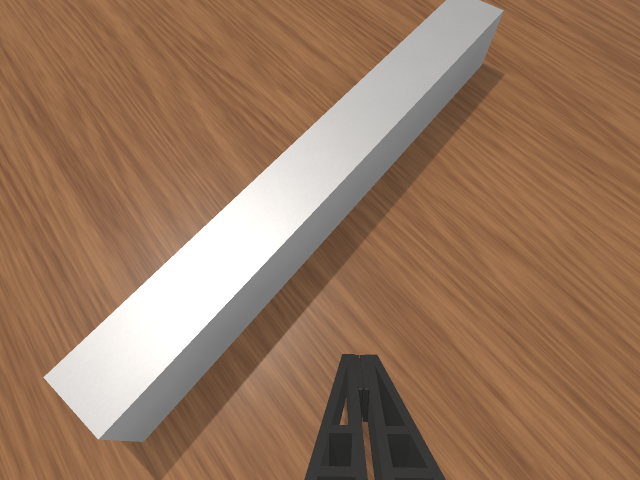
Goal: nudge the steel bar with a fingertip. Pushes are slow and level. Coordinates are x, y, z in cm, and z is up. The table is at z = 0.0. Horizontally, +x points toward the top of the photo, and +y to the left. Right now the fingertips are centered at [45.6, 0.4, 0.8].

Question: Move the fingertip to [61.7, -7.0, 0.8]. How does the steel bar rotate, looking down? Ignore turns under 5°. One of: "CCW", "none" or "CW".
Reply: none

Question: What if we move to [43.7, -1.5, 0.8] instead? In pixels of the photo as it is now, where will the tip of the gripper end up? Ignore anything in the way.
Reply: [429, 441]

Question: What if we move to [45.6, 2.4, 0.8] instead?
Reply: [291, 370]
